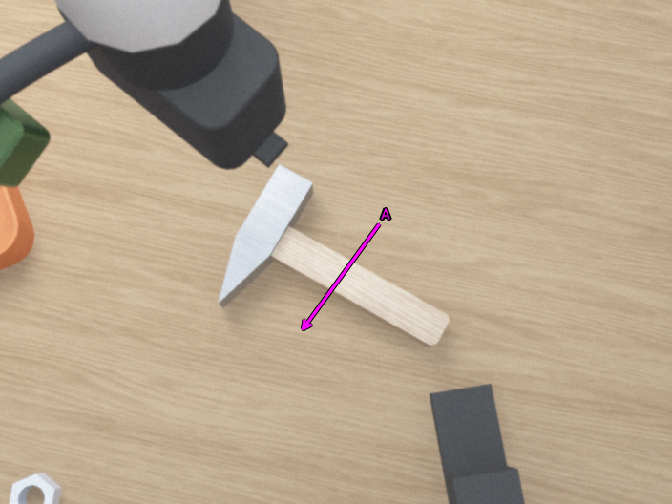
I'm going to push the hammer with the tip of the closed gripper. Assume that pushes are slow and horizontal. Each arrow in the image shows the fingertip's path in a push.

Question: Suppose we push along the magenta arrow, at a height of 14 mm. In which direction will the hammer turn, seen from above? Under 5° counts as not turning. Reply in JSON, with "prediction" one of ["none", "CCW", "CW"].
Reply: {"prediction": "CW"}
